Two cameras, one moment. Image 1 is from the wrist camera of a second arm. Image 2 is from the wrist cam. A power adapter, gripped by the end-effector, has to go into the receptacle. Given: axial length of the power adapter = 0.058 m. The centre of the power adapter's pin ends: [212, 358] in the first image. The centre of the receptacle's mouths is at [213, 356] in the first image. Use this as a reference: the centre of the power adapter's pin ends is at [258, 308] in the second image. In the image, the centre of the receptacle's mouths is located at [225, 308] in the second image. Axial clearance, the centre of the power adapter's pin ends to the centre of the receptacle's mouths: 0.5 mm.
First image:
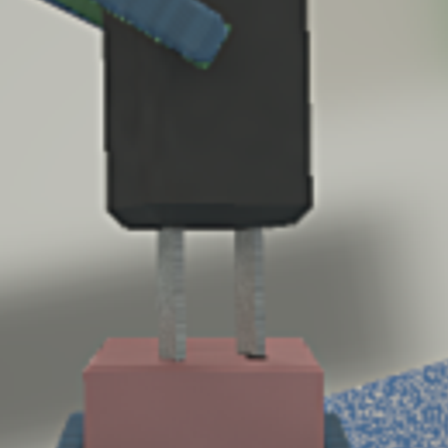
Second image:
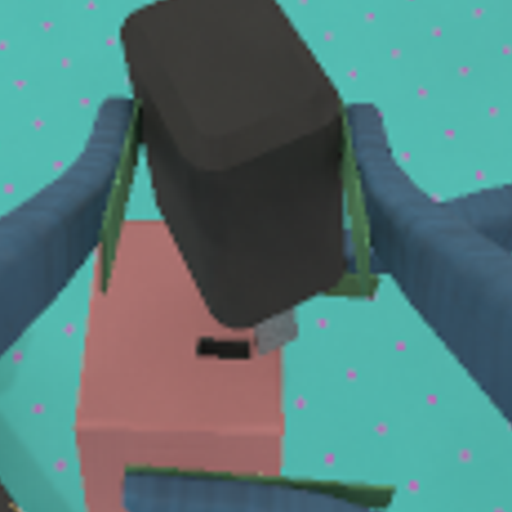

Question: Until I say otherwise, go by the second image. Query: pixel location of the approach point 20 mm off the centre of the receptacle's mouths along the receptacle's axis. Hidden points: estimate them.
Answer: [225, 230]
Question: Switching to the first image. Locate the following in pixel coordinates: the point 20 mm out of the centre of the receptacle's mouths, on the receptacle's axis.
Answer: [214, 222]
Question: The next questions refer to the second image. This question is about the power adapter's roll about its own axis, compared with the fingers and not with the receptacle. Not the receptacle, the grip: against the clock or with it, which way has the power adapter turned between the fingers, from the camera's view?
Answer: against
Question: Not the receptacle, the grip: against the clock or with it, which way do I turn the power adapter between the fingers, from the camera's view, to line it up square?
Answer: with
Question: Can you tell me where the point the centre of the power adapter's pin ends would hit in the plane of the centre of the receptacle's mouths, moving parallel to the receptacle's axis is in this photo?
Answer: [258, 310]
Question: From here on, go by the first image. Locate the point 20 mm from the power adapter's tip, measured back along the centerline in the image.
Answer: [209, 220]
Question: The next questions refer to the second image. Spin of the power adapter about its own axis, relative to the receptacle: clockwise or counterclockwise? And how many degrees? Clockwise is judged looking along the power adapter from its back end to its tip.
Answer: 26° counterclockwise
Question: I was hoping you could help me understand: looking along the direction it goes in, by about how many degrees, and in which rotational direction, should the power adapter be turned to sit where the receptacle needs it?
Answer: 26° clockwise
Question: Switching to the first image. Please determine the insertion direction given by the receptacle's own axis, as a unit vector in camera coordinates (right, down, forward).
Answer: [0.00, 1.00, 0.07]
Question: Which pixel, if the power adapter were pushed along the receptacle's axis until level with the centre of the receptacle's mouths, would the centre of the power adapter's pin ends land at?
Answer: [212, 361]
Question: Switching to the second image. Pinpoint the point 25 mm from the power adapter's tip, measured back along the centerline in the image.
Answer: [245, 212]
